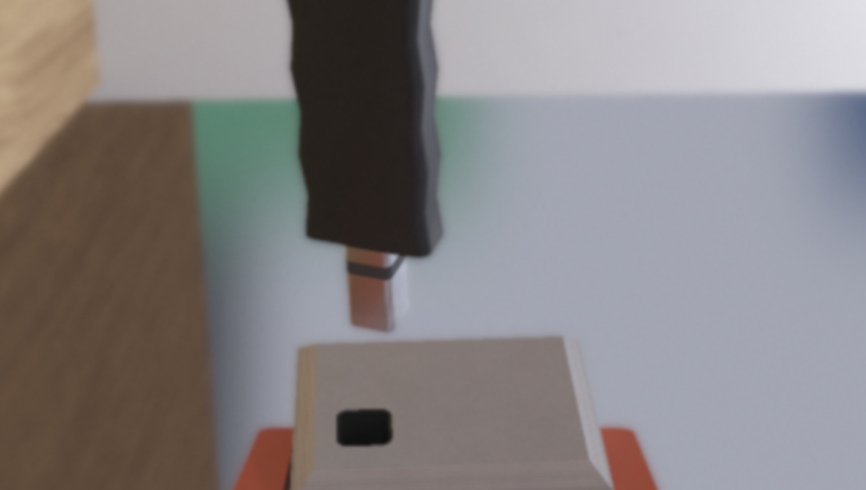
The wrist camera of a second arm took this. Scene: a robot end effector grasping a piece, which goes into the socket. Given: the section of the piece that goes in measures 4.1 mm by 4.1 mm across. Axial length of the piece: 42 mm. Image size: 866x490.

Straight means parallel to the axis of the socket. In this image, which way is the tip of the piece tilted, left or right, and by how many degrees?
Right, 3 degrees
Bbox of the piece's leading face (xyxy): [347, 298, 411, 335]
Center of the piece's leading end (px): (379, 316)
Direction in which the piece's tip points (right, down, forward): [0.01, 0.87, 0.49]
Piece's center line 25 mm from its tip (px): (362, 47)
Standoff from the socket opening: 12.1 mm

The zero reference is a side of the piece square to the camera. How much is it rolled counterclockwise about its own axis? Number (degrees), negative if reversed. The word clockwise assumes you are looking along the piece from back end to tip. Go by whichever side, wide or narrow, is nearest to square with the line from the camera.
-24

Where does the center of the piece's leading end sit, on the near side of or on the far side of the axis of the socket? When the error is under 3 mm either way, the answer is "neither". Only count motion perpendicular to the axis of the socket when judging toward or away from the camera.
neither

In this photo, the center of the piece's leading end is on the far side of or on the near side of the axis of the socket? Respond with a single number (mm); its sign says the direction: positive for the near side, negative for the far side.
+0.2
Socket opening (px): (364, 427)
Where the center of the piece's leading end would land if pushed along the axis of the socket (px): (380, 428)

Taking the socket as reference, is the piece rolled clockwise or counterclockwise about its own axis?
Clockwise

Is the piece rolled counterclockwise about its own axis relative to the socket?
No

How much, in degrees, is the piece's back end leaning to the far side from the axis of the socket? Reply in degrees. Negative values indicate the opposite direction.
0
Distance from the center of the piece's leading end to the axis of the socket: 1.4 mm
